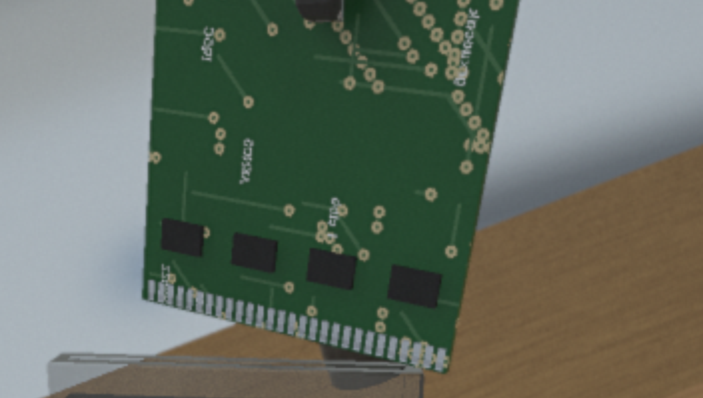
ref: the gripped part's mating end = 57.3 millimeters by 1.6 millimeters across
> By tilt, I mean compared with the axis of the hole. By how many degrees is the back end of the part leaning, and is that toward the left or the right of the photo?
5°, toward the right.
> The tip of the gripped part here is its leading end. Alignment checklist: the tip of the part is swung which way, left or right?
left
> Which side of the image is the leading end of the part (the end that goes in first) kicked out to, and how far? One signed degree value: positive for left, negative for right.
5°
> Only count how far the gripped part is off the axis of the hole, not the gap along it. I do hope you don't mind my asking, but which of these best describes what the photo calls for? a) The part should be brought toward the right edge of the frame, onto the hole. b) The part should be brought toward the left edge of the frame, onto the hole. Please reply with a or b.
b
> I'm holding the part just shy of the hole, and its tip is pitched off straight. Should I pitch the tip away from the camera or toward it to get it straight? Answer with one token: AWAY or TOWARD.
TOWARD
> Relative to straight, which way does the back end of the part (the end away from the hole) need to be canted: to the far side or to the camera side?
Far side
